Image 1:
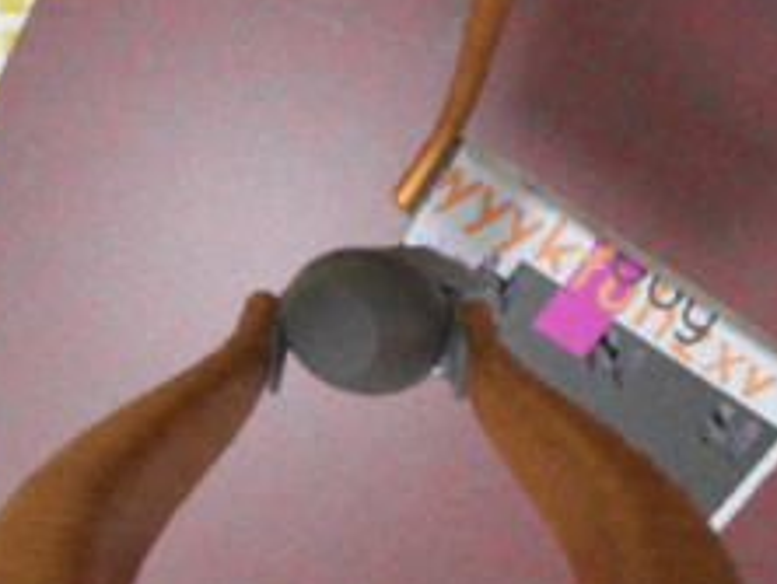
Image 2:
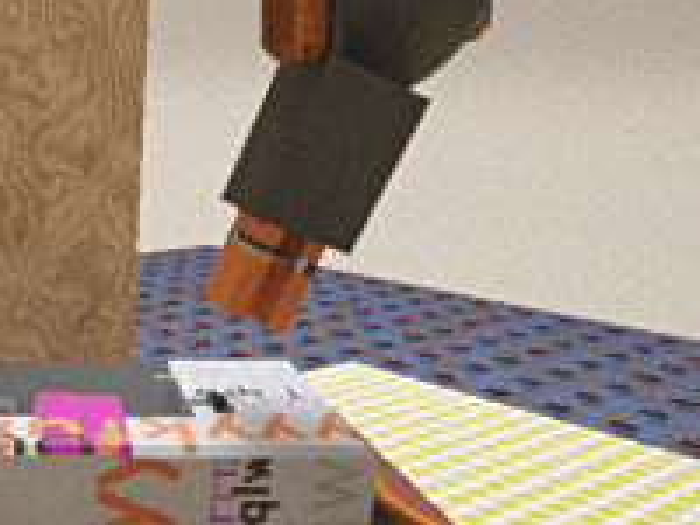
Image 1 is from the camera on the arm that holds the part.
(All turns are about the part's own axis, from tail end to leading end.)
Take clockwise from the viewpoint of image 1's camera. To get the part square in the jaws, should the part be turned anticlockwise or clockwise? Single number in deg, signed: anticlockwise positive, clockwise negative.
25
